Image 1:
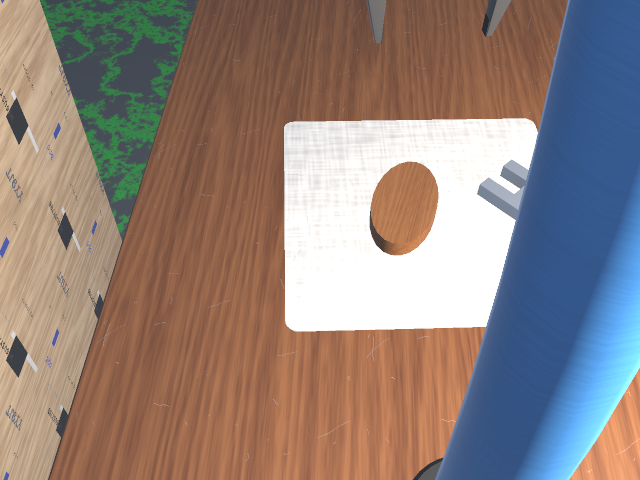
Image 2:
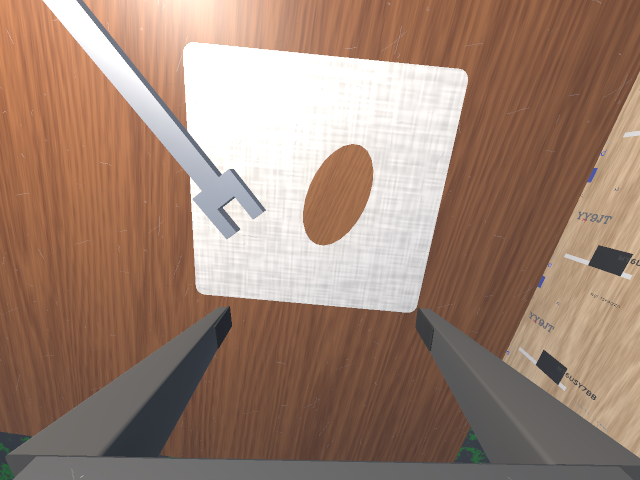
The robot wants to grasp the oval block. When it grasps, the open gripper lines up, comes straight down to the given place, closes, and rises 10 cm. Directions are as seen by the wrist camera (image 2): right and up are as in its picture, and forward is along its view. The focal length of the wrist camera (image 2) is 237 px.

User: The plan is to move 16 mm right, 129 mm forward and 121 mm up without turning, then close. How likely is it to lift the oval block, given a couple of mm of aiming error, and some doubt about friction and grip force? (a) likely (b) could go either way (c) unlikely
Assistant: b

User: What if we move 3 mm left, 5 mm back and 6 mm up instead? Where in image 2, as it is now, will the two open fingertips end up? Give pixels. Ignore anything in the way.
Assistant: (220, 306) and (414, 308)

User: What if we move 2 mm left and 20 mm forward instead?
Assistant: (241, 304) and (396, 305)

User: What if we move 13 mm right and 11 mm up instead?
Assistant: (259, 292) and (445, 294)

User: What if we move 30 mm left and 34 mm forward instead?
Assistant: (201, 297) and (341, 298)

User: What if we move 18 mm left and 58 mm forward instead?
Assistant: (236, 289) and (356, 290)

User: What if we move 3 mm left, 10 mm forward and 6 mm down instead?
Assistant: (233, 321) and (402, 322)

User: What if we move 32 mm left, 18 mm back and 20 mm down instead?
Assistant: (129, 384) and (349, 386)

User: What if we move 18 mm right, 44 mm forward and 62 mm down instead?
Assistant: (284, 391) and (415, 393)
